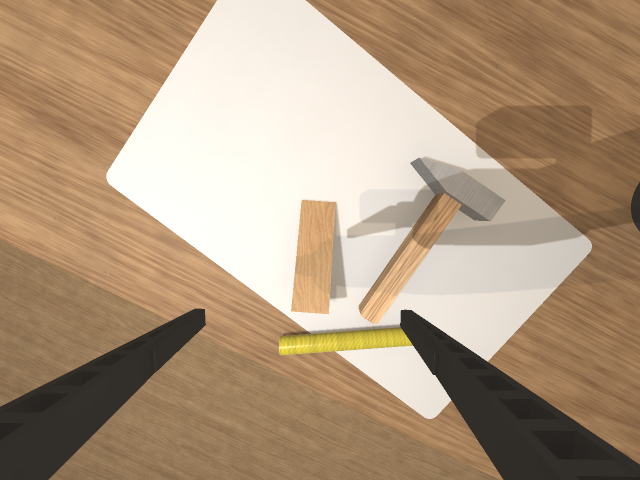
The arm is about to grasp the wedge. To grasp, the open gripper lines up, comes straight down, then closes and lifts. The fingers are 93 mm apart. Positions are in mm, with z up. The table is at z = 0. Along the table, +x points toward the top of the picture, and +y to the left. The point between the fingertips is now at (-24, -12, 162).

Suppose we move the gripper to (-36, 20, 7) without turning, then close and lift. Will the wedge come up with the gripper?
No

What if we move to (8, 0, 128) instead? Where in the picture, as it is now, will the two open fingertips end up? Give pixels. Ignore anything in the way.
(210, 240) and (363, 241)

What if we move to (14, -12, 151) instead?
(212, 235) and (395, 235)

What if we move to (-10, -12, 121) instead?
(235, 267) and (379, 268)

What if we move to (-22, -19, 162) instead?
(220, 311) and (416, 312)
